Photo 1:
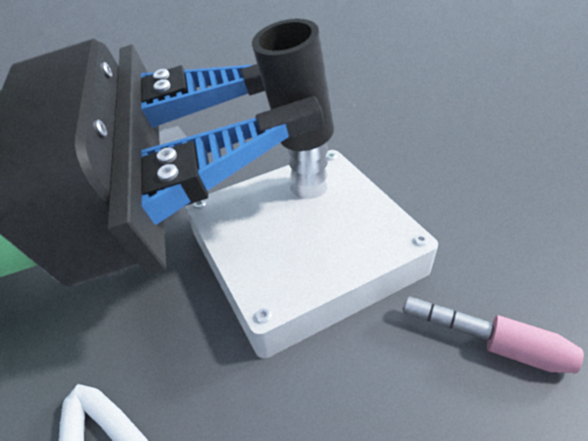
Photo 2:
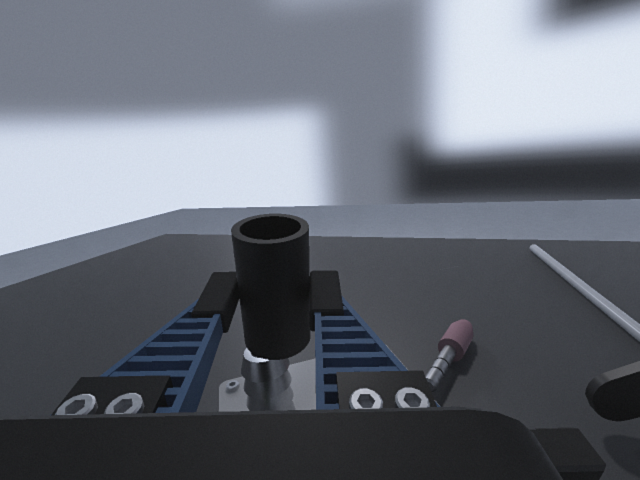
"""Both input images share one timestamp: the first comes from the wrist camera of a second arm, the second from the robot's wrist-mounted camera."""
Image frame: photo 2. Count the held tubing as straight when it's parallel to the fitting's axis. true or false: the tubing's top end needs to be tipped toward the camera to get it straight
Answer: false
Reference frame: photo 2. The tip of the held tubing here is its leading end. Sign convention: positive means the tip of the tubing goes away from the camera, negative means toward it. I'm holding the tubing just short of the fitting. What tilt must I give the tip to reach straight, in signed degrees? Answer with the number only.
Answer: -11
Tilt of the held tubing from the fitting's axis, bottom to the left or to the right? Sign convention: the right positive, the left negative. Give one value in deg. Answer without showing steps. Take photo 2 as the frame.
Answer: -2
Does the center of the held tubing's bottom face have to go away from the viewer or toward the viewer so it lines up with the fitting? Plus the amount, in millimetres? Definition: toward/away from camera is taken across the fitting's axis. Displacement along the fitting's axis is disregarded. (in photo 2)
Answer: Away, 3 mm
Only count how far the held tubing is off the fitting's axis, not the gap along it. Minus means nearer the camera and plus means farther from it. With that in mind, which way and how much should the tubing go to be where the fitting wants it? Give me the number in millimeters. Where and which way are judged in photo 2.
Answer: +3 mm
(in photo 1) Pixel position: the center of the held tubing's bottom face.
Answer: [306, 132]
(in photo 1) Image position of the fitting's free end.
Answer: [307, 137]
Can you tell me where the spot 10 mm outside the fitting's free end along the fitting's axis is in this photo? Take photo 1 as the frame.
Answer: [307, 114]
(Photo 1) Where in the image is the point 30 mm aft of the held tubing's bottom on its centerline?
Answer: [290, 61]
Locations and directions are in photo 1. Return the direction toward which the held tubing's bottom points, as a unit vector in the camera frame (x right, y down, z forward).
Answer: [0.19, 0.63, 0.76]
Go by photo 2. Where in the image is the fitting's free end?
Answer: [263, 350]
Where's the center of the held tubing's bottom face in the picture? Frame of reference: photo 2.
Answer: [278, 336]
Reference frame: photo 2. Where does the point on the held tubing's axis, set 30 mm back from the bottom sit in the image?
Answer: [272, 254]
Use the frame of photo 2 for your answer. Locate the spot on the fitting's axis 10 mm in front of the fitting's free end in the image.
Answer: [259, 323]
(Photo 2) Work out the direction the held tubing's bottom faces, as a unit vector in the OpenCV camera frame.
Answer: [0.00, 0.91, 0.42]
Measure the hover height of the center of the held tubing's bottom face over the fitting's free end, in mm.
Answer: 6 mm
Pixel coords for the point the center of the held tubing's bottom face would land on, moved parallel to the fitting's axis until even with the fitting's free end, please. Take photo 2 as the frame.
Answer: [280, 352]
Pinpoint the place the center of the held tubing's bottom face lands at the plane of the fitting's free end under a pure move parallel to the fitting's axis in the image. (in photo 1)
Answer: [306, 146]
